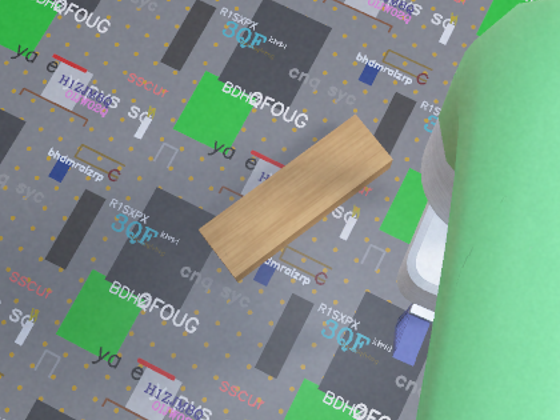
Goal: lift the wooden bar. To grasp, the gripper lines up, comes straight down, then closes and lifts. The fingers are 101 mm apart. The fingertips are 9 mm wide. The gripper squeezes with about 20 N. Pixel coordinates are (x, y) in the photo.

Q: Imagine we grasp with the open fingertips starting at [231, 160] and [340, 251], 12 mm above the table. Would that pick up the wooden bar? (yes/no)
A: yes
